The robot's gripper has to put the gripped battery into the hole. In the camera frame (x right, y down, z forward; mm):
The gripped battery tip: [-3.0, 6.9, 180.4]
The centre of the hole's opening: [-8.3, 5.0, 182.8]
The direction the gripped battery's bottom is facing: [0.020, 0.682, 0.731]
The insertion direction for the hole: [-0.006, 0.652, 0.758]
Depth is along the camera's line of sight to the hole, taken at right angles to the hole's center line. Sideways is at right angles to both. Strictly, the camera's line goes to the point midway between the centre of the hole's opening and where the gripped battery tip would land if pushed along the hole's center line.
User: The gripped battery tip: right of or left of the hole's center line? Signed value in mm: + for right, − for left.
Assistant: +5.2
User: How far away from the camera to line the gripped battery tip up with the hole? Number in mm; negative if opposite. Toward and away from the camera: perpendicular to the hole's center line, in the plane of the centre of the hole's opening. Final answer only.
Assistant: +3.2
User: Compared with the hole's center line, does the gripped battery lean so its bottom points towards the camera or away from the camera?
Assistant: Towards
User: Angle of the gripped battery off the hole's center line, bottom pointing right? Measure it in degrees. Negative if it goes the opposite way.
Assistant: +1
